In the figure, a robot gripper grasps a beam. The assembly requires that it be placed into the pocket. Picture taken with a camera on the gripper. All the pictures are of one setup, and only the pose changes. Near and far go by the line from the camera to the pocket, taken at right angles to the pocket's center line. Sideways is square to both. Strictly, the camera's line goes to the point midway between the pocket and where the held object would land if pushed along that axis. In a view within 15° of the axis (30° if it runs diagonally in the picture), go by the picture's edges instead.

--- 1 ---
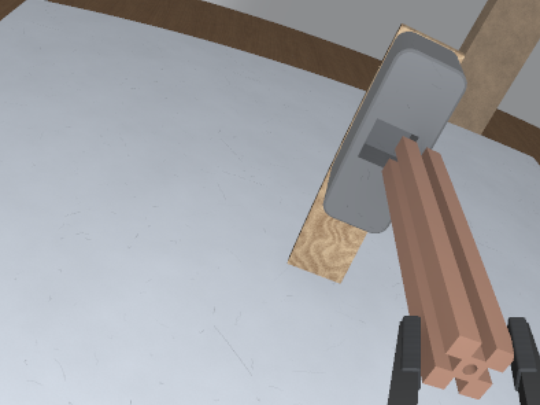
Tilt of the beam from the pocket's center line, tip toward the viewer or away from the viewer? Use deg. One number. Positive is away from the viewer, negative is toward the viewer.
-2
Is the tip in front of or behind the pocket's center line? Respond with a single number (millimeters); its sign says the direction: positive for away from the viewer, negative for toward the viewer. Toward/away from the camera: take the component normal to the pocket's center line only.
+6.6
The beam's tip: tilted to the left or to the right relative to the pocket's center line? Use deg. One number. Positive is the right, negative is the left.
-6
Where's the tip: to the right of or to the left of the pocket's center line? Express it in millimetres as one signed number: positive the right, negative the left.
+10.5

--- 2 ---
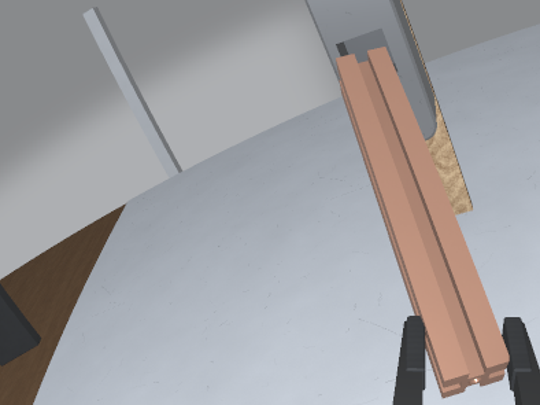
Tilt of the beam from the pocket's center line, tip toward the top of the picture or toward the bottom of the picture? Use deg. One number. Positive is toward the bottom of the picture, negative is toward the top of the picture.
-29
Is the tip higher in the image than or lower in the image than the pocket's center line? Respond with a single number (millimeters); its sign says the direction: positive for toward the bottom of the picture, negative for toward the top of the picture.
+0.1
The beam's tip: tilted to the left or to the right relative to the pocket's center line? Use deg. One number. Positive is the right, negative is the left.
-17
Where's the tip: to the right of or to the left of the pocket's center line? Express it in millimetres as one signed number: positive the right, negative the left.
0.0

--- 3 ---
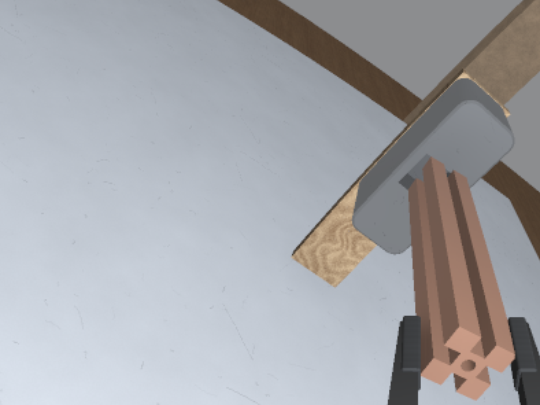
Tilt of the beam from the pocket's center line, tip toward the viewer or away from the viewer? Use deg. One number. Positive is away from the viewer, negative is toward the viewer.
+2
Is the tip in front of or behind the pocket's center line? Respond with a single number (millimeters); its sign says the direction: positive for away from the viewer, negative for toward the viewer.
-5.4
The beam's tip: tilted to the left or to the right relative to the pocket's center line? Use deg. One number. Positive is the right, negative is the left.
-2
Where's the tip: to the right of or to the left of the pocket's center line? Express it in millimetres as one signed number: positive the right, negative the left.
+4.3

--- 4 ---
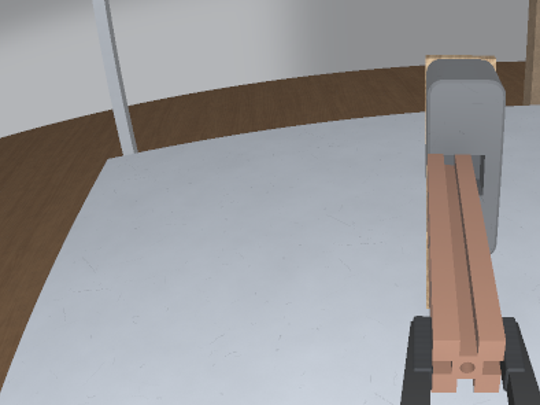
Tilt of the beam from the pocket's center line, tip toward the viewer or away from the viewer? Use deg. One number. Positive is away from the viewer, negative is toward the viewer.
0
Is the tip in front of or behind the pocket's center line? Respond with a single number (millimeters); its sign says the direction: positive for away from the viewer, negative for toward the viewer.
-2.0
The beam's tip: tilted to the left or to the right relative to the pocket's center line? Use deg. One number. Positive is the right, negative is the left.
0
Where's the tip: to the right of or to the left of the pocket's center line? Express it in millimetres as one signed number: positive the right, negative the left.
-6.1

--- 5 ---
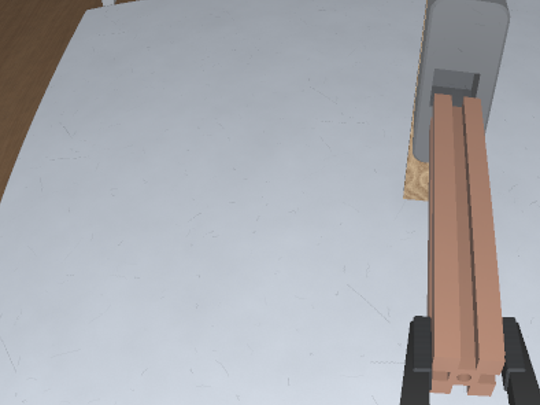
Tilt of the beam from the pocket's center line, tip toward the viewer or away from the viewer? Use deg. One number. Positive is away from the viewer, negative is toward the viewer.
0
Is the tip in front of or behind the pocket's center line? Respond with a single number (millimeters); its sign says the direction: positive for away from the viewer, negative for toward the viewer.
0.0
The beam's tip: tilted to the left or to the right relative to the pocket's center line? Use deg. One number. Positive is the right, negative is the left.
0
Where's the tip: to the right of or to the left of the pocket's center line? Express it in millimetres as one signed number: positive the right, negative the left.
-0.5

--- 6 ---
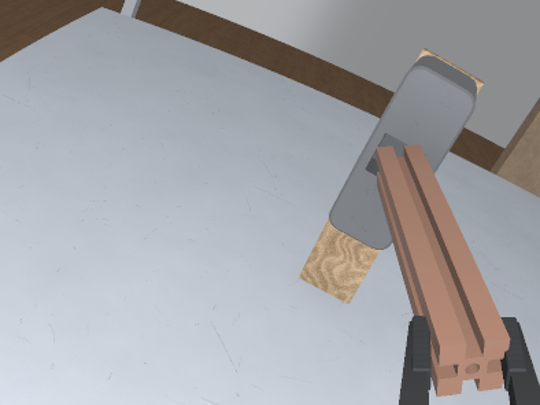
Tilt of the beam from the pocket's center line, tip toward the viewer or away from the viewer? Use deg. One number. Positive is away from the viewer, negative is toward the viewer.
0
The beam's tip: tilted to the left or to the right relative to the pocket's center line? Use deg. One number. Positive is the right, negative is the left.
-19
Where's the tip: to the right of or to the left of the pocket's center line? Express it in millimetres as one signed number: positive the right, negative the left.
+2.0

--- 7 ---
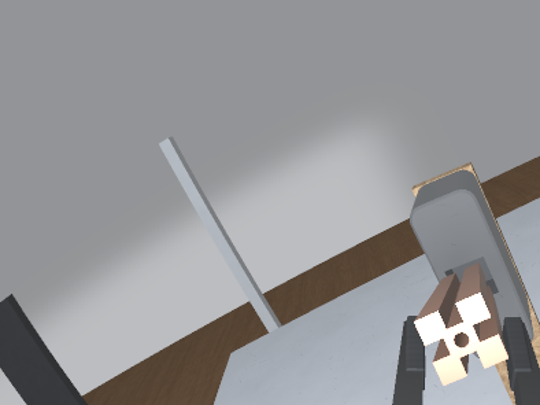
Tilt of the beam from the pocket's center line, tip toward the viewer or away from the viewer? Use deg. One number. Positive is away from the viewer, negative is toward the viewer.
+19
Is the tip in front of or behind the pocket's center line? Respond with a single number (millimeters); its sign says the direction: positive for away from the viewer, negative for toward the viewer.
+0.9
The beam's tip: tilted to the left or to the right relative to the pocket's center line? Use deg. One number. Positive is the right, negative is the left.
+1
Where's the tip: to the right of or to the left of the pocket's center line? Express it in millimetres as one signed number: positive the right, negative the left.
-1.7

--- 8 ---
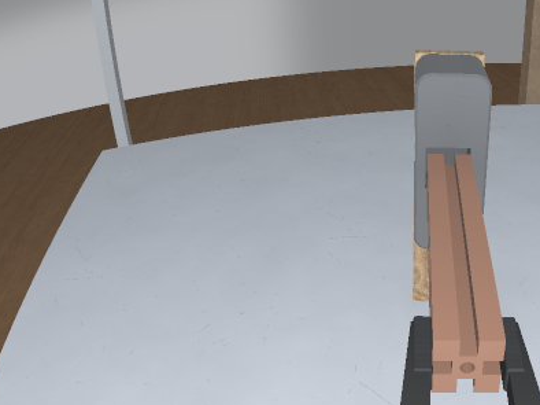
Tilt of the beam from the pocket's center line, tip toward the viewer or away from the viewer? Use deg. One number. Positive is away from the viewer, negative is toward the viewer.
0
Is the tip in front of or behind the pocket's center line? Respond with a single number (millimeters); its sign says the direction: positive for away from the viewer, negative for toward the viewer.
0.0
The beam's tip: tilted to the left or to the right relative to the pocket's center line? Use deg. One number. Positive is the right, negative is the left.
0
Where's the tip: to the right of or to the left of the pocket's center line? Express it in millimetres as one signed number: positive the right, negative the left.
0.0
